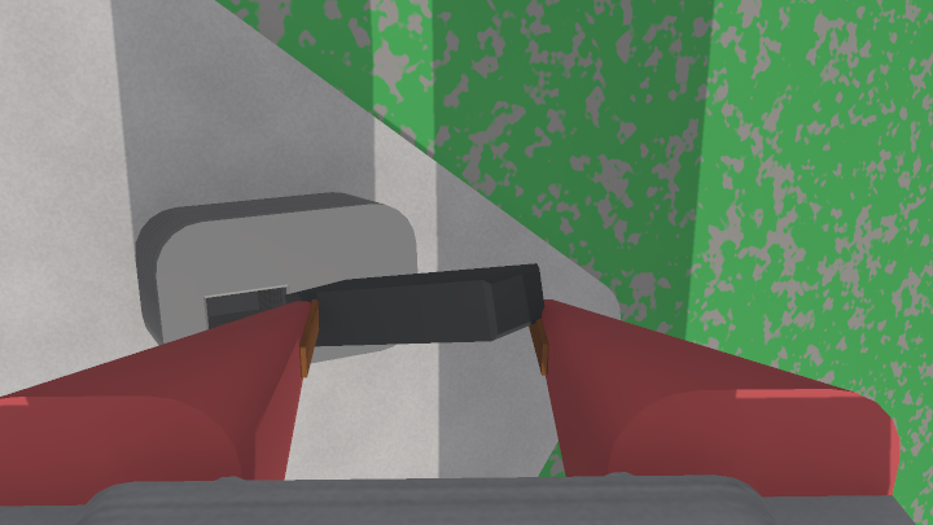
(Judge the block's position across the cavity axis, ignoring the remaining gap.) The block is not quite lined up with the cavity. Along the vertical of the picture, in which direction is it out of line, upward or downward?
Upward
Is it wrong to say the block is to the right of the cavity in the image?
No
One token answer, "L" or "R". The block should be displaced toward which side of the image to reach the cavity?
L
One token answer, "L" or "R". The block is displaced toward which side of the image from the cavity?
R
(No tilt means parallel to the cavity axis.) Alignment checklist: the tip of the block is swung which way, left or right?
left
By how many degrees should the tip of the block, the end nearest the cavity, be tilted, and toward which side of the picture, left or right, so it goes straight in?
28° to the right
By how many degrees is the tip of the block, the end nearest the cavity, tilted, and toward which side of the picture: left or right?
28° to the left
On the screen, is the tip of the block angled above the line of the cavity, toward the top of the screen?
No
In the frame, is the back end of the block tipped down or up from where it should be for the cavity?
up
